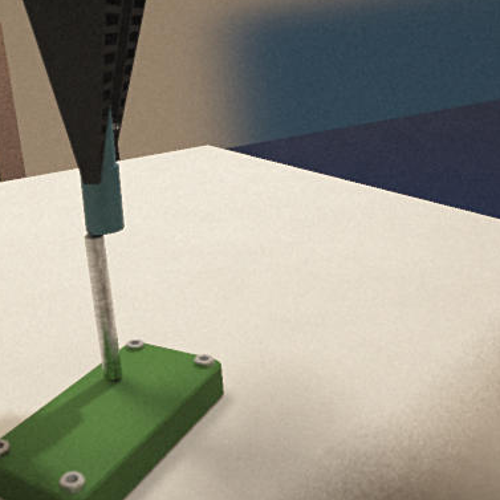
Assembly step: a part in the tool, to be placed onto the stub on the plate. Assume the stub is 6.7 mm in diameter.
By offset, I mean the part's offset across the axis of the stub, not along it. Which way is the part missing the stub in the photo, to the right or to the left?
It's missing it to the right.
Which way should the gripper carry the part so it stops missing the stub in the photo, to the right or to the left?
It should carry it to the left.
